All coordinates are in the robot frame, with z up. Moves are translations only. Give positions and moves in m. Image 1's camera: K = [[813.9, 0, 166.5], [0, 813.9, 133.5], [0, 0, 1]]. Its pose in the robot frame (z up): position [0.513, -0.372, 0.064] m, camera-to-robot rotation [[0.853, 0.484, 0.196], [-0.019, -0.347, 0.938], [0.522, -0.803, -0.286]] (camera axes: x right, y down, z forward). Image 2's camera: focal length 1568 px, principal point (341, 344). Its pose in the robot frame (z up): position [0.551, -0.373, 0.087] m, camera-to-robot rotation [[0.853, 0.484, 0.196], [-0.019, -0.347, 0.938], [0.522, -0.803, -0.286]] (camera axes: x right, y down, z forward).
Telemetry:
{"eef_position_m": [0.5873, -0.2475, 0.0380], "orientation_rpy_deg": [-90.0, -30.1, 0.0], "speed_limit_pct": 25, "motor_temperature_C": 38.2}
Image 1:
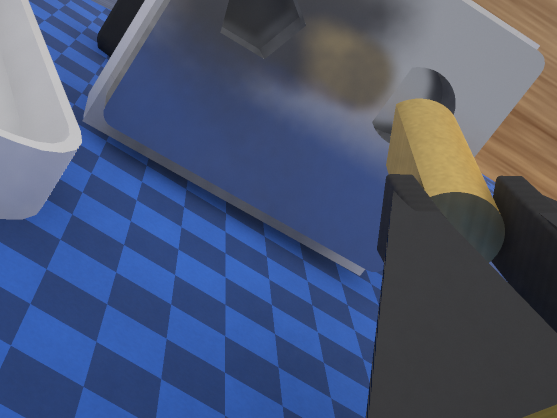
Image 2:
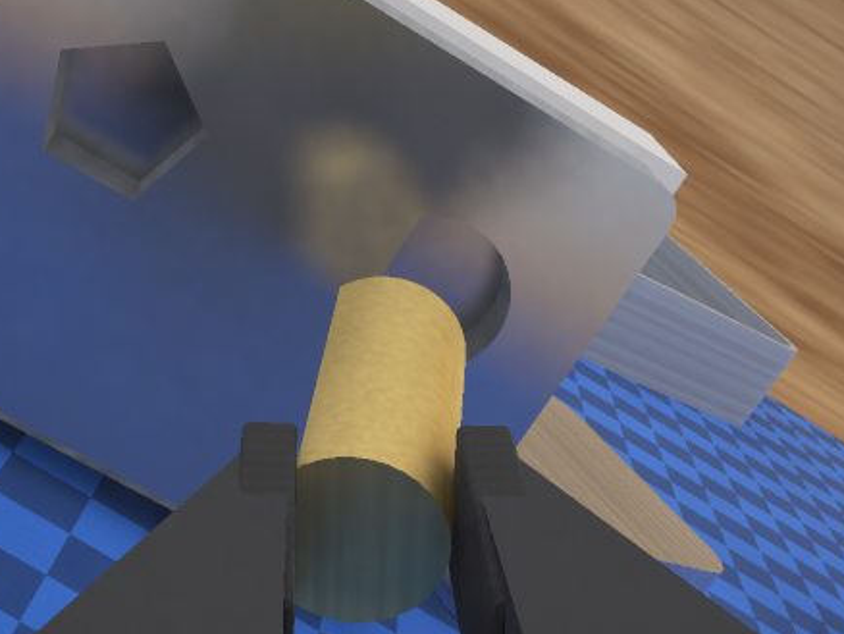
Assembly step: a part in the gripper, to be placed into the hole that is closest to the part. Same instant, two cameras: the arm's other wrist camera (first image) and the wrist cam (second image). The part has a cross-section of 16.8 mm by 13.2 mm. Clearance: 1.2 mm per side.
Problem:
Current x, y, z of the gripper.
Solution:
[0.5873, -0.2475, 0.0380]
